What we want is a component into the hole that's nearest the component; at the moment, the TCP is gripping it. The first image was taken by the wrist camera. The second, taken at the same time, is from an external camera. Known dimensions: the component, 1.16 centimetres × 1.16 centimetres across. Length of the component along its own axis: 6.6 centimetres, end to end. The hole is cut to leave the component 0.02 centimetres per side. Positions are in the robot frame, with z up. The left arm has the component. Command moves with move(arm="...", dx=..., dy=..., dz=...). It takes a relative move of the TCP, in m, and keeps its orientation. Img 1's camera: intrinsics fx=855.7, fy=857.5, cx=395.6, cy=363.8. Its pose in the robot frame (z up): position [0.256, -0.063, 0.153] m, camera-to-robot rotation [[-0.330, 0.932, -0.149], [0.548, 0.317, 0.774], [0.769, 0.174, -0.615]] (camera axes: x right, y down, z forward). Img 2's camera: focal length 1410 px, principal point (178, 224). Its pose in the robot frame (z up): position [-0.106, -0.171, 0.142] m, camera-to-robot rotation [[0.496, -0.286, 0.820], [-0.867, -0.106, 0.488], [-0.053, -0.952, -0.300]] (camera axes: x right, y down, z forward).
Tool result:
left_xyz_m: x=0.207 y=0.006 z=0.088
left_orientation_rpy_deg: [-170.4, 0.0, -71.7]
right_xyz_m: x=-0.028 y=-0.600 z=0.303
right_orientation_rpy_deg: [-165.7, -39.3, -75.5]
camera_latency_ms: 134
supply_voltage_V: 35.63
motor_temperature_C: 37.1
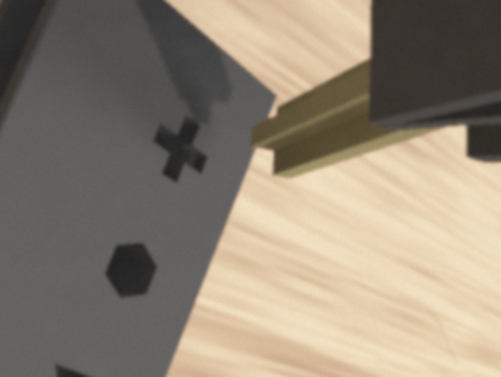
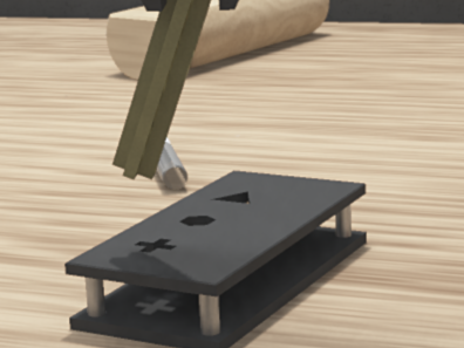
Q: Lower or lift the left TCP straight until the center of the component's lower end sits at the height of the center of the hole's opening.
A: move(arm="left", dx=0.000, dy=0.000, dz=-0.022)
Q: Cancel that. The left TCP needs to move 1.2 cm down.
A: move(arm="left", dx=0.000, dy=0.000, dz=-0.012)
